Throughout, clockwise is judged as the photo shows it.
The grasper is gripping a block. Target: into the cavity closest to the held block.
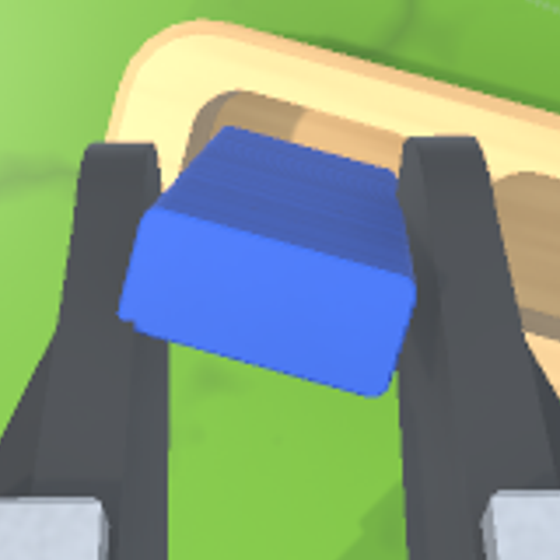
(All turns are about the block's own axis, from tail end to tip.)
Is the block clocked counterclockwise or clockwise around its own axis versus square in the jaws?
Clockwise
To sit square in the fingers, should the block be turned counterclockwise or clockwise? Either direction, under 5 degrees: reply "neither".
Counterclockwise
